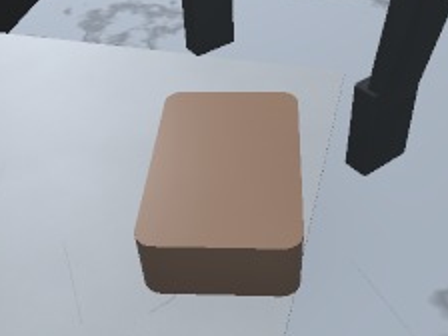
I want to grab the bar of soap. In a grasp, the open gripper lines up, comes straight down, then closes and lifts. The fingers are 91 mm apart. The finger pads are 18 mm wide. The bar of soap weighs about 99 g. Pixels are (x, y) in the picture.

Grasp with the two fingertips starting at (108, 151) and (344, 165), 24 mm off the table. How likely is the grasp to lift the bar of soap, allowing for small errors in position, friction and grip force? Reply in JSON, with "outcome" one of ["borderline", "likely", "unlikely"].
{"outcome": "borderline"}
